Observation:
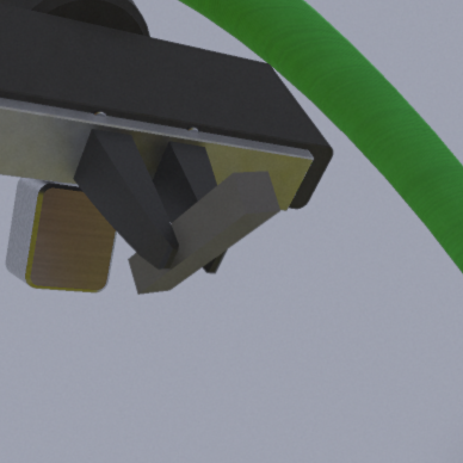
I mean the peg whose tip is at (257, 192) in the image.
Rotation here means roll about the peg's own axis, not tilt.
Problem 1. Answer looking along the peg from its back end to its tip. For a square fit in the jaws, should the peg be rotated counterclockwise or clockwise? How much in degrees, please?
10° counterclockwise
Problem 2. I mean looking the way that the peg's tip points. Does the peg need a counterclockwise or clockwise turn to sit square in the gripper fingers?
counterclockwise
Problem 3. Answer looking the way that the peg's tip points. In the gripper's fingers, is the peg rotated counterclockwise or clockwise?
clockwise
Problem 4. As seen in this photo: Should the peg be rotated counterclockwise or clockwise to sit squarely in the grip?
clockwise
